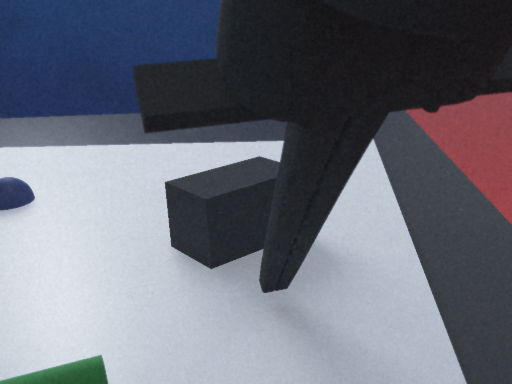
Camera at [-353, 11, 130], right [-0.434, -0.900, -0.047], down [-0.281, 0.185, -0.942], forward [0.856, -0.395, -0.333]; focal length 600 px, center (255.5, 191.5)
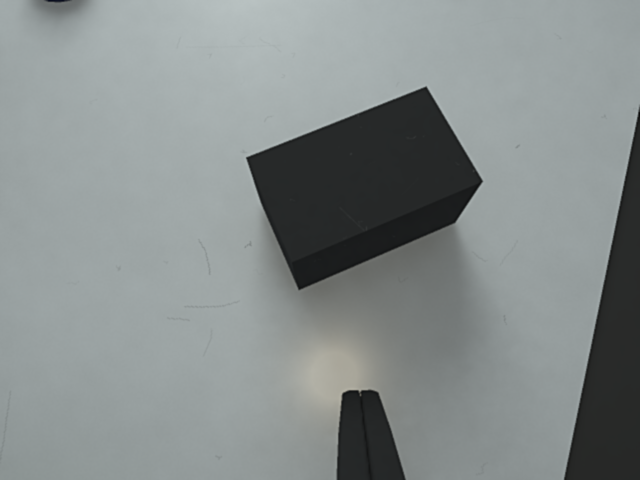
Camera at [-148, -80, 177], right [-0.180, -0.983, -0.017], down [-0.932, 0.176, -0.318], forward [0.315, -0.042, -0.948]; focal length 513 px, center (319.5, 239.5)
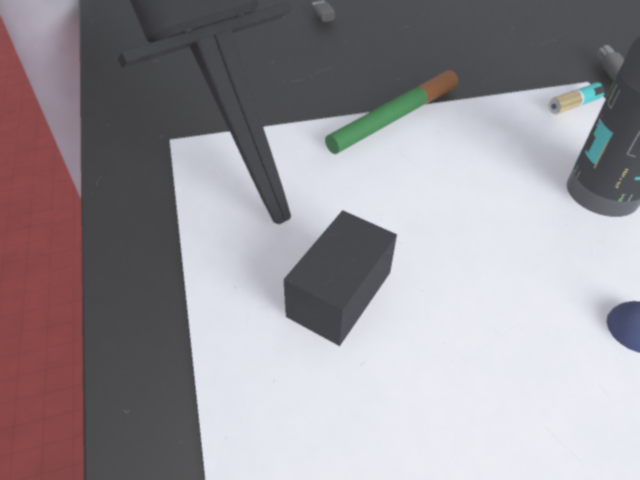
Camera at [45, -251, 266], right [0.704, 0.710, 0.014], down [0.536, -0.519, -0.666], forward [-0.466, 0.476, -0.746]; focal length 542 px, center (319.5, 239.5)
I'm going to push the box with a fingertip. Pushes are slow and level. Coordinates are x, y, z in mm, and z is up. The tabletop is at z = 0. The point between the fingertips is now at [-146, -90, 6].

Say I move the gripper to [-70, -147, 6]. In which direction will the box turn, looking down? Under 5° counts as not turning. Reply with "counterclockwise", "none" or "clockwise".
counterclockwise

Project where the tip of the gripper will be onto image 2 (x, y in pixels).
[469, 159]

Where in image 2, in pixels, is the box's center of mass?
[359, 193]
